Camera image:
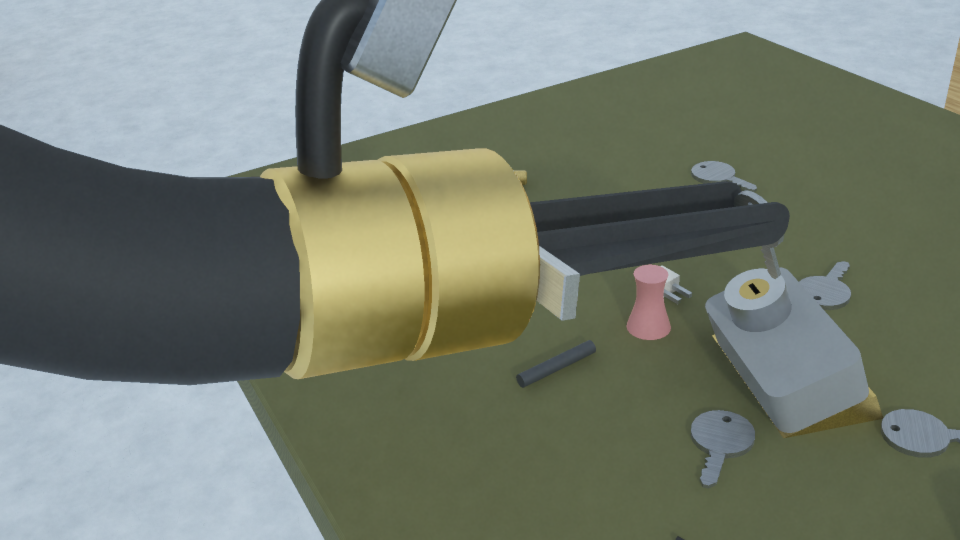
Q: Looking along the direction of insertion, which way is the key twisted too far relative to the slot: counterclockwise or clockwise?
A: counterclockwise

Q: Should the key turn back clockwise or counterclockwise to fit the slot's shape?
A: clockwise

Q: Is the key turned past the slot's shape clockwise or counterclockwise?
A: counterclockwise

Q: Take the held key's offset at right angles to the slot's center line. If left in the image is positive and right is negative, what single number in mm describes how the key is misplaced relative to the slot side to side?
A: -9.9 mm

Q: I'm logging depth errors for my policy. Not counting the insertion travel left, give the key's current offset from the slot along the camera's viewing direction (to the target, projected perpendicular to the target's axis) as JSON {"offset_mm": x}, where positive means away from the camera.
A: {"offset_mm": -4.1}

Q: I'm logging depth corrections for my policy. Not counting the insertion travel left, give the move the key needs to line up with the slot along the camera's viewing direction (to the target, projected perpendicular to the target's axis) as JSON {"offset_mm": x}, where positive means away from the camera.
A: {"offset_mm": 4.1}

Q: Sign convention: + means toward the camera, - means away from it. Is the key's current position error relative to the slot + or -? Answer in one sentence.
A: The error is +.
